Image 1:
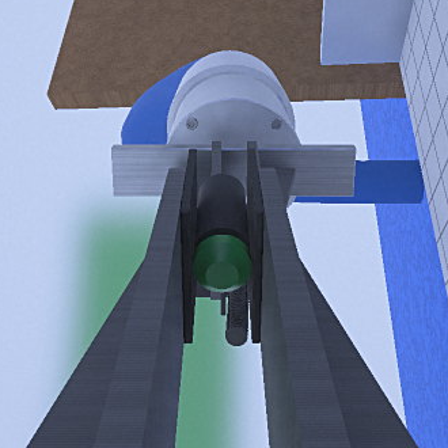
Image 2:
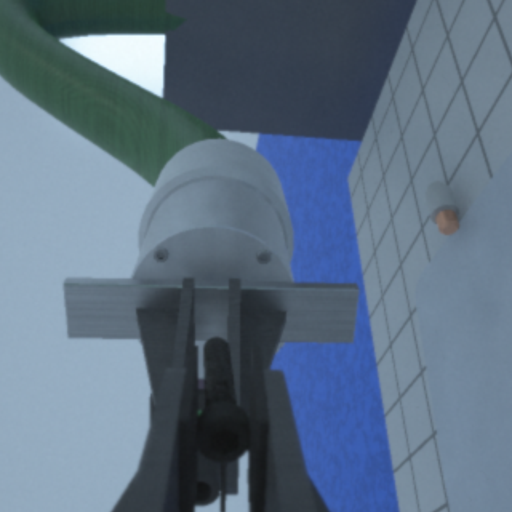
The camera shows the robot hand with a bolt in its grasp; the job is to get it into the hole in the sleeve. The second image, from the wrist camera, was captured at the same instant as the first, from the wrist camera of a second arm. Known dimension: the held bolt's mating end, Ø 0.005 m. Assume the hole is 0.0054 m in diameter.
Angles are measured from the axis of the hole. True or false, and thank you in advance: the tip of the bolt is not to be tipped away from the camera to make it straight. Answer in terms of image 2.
True
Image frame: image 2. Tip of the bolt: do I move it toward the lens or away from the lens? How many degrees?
Toward the lens, 4.1°
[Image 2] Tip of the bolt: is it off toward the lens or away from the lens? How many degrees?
Away from the lens, 4.1°
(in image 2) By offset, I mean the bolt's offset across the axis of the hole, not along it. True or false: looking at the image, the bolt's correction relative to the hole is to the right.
False
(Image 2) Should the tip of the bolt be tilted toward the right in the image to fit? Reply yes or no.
yes
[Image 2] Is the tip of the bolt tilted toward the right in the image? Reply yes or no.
no
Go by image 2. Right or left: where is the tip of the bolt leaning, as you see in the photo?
left
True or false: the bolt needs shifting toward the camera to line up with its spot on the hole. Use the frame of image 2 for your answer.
False
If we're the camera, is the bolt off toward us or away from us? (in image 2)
toward us
